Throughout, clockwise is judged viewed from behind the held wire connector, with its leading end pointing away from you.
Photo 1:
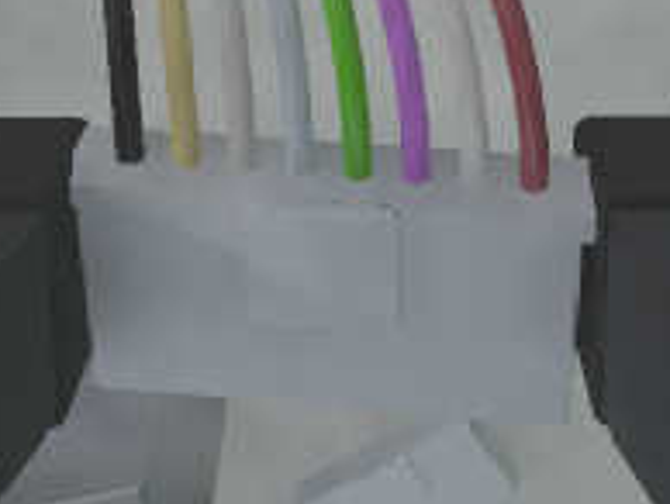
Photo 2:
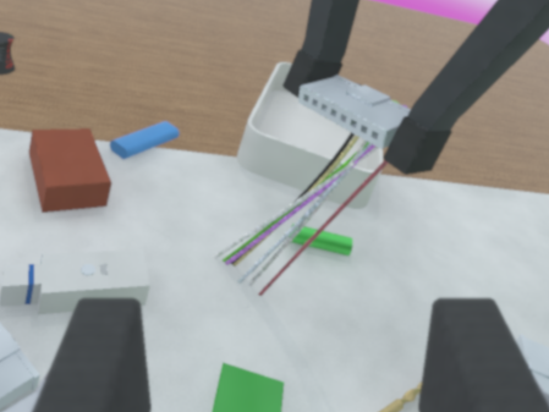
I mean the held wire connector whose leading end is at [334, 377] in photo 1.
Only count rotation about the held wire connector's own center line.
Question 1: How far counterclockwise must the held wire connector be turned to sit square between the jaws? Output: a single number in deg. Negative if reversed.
7
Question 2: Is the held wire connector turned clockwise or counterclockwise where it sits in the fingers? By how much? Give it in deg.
7° clockwise
